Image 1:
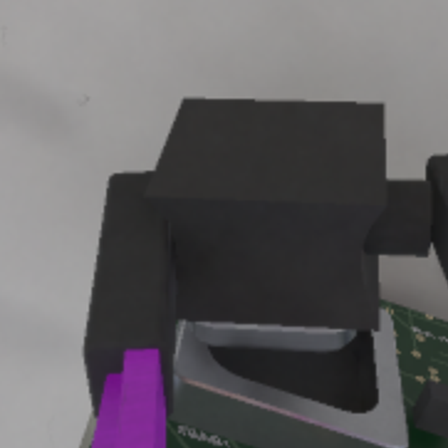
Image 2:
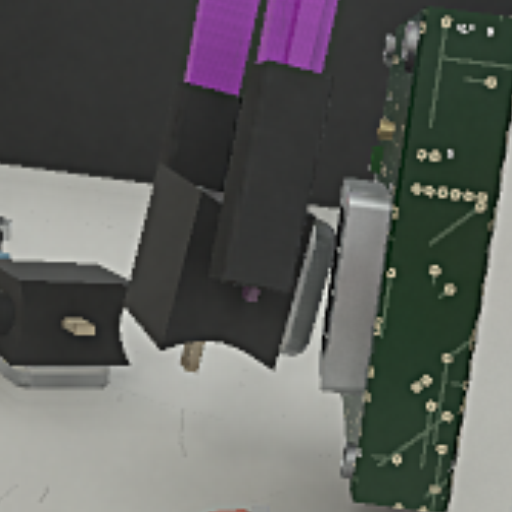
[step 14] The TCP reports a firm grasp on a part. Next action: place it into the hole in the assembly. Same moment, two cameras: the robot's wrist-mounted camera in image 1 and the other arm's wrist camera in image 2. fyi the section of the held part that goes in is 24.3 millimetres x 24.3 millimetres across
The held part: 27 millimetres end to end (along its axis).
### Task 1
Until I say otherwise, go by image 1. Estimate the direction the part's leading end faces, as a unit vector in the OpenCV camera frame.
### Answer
[0.03, 0.85, 0.52]

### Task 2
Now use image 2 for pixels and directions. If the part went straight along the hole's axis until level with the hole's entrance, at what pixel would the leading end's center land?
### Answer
(332, 285)

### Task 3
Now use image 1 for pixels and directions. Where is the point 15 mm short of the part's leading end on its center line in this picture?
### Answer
(275, 216)

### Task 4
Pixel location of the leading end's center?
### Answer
(277, 297)

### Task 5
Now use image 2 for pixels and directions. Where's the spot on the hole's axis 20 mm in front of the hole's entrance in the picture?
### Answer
(224, 264)

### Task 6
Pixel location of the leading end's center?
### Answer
(300, 281)

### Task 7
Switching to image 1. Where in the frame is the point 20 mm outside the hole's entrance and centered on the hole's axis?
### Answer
(343, 233)

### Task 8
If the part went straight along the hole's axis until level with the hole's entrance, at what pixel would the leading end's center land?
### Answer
(264, 326)

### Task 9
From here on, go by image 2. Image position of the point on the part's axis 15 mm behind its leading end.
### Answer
(222, 264)

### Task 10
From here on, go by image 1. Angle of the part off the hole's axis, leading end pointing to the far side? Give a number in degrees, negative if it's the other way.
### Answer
11.2

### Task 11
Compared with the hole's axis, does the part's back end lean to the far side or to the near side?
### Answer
near side

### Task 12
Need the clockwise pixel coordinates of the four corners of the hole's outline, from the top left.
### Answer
(222, 266), (371, 316), (381, 423), (203, 365)

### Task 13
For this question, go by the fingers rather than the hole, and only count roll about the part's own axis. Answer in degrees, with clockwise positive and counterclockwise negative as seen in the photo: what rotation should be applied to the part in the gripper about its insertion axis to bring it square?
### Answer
-10.0°

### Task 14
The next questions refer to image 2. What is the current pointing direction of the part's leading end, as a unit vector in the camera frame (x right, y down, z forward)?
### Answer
[0.92, 0.18, 0.34]

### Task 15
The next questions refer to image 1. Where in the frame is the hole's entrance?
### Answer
(295, 338)

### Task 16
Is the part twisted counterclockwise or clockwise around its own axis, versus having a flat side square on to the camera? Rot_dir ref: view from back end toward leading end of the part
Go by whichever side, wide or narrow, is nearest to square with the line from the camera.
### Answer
clockwise

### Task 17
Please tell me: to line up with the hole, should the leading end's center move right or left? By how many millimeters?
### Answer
right, 5.1 mm

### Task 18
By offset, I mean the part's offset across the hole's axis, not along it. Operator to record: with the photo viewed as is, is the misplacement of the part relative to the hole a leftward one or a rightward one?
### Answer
Leftward

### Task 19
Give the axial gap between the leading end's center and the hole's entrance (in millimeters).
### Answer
5.8 mm

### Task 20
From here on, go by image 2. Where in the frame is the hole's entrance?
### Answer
(332, 278)
